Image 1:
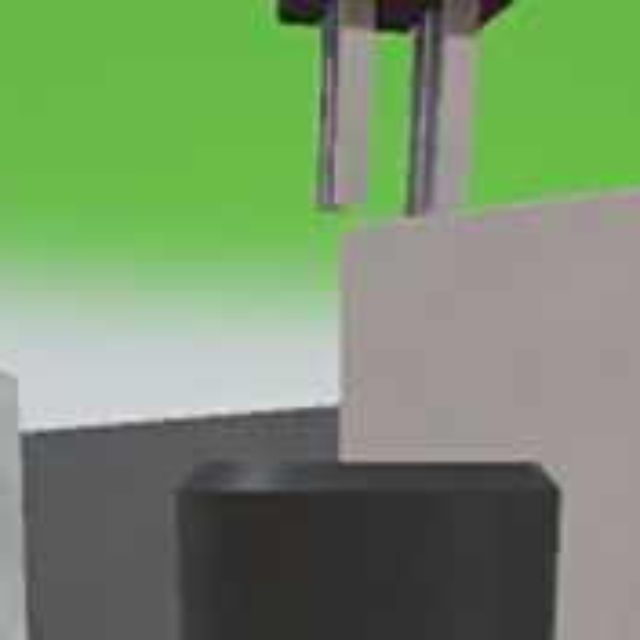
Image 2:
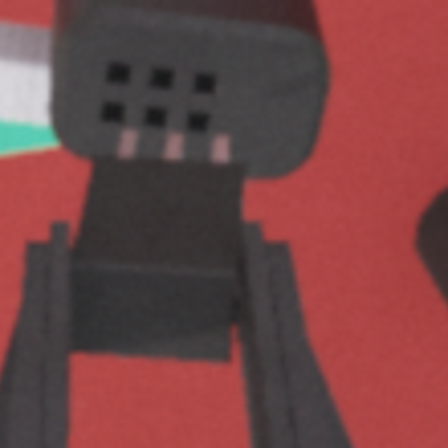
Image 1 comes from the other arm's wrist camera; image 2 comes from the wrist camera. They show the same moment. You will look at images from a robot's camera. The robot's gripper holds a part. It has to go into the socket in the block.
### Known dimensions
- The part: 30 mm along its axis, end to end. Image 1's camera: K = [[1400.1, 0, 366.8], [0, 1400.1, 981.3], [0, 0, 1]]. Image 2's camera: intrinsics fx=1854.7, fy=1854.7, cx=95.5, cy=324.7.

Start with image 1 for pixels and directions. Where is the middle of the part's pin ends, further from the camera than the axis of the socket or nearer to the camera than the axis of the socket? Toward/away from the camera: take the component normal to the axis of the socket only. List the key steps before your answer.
Image 1: leading end at (385, 211), socket at (369, 462)
Image 2: leading end at (175, 159), socket at (159, 99)
Let g be the gap along the axis, d the offset away from image 1's camera, and s the offset to the right in image 1
s ≈ 0.8 mm
In image 1 it looks 12.8 mm out along the axis: 1.0 g = 12.8
In image 2 it looks 1.3 mm across the axis (right is positive): 0.98 d - 0.21 s = 1.3
Solving: g = 12.8 mm, d = 1.5 mm
Final answer: Further
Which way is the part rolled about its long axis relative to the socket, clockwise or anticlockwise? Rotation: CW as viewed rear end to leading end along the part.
Anticlockwise
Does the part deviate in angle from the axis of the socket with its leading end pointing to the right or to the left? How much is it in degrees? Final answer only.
3° left
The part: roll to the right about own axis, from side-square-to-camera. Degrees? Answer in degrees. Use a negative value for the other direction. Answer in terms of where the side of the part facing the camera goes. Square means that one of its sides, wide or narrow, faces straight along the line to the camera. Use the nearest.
8
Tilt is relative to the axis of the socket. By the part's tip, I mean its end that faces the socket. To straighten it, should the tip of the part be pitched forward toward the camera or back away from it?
The tip should be pitched forward toward the camera.
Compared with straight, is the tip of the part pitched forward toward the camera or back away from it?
The tip is pitched back away from the camera.
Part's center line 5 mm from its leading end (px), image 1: (390, 103)
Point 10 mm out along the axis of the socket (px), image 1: (370, 264)
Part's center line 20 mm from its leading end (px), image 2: (160, 257)
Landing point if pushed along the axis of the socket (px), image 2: (171, 107)
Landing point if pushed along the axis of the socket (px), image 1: (384, 462)
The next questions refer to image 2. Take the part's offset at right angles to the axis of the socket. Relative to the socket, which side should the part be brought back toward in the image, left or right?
Left
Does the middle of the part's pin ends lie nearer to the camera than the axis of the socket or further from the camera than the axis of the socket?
Further
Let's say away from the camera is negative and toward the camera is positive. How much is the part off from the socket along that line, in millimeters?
-1.1 mm
